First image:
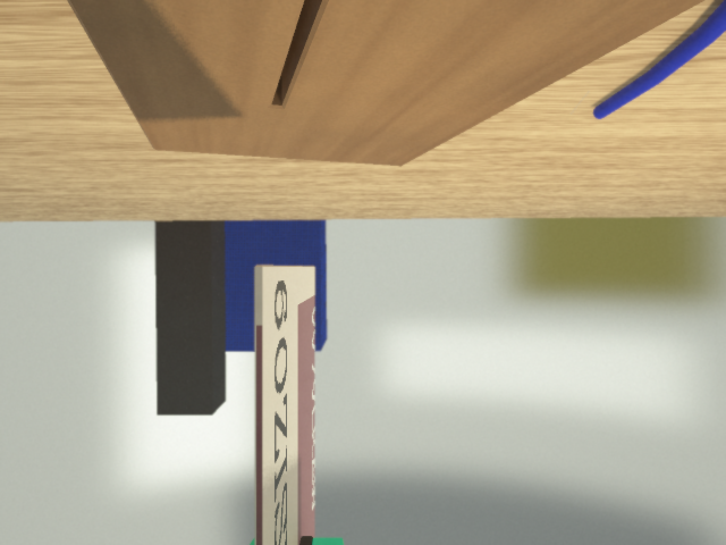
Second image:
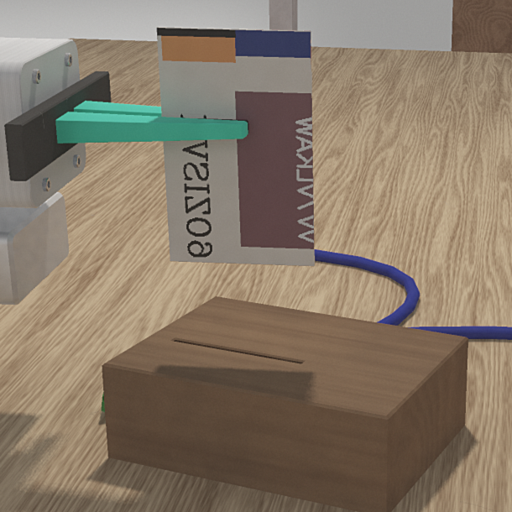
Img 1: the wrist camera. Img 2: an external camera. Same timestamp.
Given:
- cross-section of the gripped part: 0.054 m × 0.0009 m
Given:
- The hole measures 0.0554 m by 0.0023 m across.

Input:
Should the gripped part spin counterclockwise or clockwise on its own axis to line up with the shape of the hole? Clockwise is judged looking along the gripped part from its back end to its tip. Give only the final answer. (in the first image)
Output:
Clockwise
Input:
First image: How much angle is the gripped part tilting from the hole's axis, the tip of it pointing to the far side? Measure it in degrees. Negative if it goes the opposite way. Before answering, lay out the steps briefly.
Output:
If it were straight, the gripped part would be seen about 90° from end-on
It's seen about 90° from end-on
Its back end leans 90 - 90 = 0°
Answer: 0
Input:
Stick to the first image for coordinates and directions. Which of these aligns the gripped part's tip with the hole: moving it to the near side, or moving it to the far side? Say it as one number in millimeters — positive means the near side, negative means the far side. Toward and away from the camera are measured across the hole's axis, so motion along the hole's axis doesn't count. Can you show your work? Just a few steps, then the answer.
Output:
The first image: tip at (295, 265), hole at (296, 51)
The second image: tip at (242, 263), hole at (236, 350)
Let g be the gap along the axis, d the offset away from the first image's camera, and s the offset to the right in the first image
s ≈ -0.6 mm
In the first image it looks 33.4 mm out along the axis: 0.9 g + 0.43 d = 33.4
In the second image it looks 3.0 mm across the axis (right is positive): 0.94 d + 0.35 s = 3.0
Solving: g = 35.5 mm, d = 3.4 mm
Answer: 3.4
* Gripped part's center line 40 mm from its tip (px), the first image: (295, 497)
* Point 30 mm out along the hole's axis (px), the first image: (298, 233)
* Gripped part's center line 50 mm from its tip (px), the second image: (237, 131)
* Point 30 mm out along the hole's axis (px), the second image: (234, 276)
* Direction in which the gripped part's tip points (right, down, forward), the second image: [-0.02, 0.93, 0.36]
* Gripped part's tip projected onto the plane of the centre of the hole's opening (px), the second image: (244, 351)
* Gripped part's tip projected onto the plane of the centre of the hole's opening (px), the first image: (293, 60)
